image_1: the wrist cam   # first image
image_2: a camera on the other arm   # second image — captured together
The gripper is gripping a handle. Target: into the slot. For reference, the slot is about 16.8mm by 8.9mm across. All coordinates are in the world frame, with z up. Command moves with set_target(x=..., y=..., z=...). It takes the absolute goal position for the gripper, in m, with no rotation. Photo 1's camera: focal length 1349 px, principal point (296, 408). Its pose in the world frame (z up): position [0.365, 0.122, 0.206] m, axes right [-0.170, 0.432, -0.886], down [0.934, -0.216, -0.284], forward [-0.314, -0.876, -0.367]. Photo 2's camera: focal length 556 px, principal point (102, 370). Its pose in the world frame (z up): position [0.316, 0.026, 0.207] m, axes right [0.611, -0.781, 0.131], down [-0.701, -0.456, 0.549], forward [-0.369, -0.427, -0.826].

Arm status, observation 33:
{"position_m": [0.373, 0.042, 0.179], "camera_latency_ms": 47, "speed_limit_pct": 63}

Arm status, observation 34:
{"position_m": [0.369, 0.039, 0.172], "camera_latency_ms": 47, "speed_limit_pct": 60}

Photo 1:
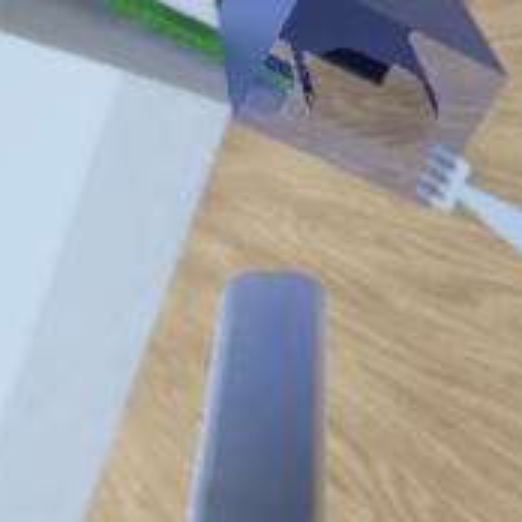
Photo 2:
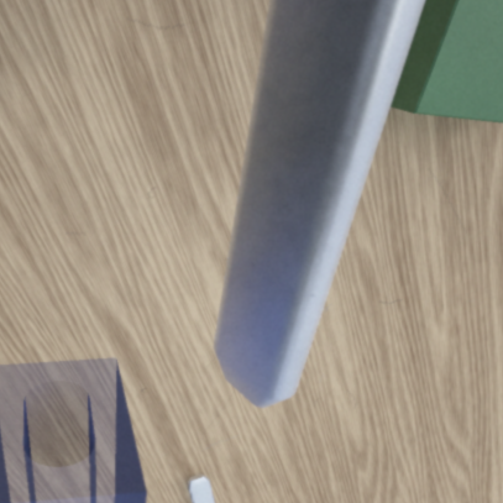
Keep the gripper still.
set_target(x=0.369, y=0.039, z=0.172)
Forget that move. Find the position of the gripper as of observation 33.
[0.373, 0.042, 0.179]
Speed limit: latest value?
60%
